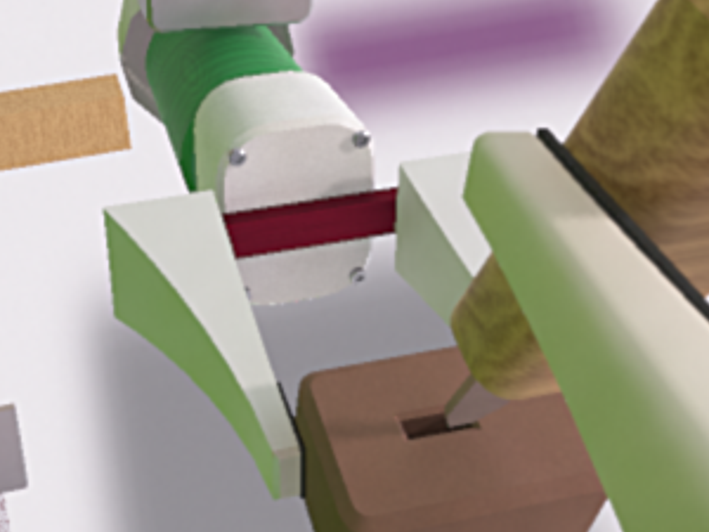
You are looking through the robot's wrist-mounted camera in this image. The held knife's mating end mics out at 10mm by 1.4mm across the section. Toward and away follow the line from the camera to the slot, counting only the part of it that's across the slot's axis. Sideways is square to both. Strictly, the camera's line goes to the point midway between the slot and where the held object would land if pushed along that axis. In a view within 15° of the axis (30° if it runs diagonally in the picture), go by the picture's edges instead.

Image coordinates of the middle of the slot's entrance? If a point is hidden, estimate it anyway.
(437, 421)
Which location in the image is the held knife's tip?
(460, 422)
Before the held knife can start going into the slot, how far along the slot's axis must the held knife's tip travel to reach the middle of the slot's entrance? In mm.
2 mm
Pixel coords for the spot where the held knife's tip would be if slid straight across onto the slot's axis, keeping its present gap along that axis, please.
(439, 414)
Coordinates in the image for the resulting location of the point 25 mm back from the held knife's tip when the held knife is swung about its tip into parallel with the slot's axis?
(491, 332)
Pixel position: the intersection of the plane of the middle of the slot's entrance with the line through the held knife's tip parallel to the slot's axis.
(458, 429)
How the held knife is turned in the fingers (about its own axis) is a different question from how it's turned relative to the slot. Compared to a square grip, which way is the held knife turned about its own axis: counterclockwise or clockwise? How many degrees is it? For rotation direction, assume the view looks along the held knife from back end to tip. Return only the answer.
9° counterclockwise
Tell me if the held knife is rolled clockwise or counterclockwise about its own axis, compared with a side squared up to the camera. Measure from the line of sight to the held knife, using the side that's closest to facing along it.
Clockwise
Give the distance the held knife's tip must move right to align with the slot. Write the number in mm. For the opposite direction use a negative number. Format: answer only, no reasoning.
-3
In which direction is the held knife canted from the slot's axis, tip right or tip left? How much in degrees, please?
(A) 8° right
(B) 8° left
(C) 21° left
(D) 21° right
B
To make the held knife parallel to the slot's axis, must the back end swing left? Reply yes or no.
Yes
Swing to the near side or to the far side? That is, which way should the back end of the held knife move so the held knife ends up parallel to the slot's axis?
Far side
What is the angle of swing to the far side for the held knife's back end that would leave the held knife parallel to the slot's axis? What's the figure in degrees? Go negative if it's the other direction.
8
